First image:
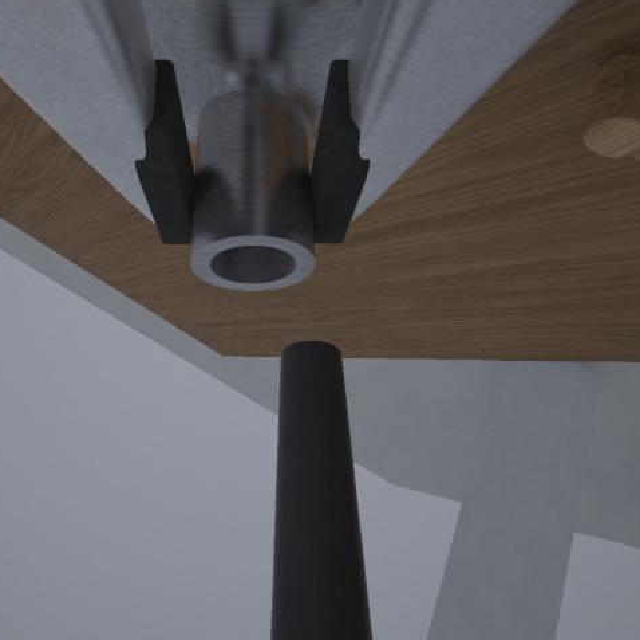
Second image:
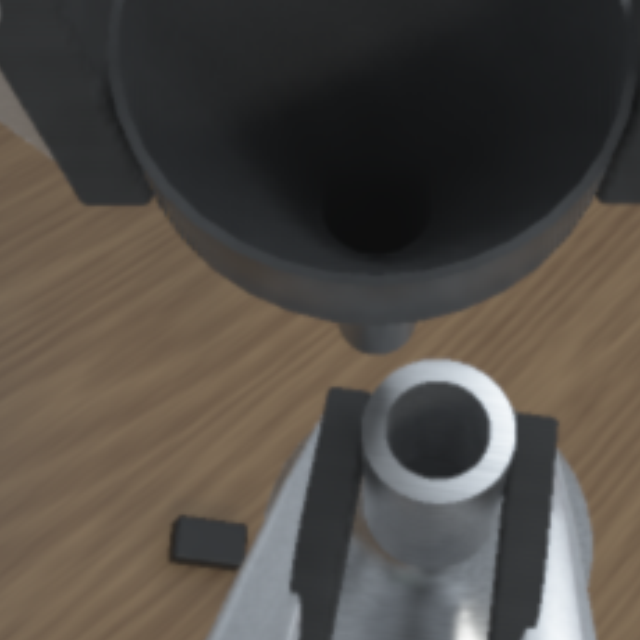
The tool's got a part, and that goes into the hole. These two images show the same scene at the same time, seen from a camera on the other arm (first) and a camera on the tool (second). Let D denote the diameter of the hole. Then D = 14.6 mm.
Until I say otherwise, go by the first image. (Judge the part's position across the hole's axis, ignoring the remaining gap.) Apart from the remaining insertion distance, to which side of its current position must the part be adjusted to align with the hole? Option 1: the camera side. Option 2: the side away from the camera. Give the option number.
1
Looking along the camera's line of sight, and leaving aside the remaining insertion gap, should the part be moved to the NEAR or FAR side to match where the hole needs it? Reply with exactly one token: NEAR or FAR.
NEAR
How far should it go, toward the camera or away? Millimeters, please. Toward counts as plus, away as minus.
+9.7 mm
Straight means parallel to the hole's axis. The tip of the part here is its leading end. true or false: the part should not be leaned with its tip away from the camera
true
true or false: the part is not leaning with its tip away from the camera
false
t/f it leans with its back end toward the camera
true
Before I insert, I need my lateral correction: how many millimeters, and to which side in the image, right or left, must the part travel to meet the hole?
9.4 mm, left
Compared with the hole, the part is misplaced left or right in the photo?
Right
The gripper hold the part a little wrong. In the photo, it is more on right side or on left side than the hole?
Right side
